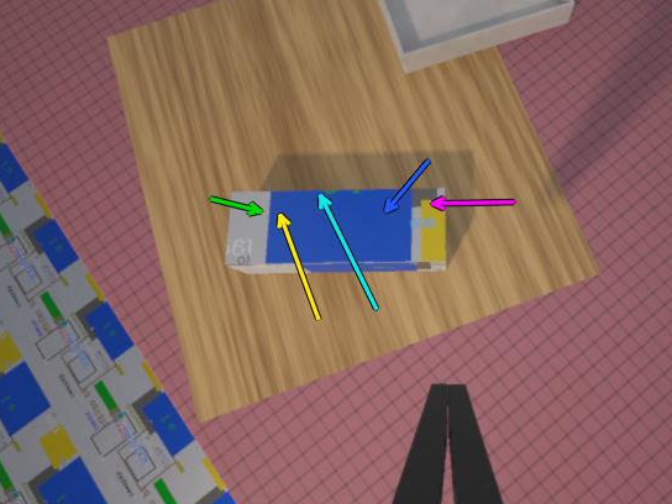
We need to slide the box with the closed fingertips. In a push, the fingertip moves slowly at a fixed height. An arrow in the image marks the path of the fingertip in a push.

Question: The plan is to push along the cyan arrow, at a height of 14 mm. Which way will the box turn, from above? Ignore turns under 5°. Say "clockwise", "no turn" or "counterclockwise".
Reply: no turn
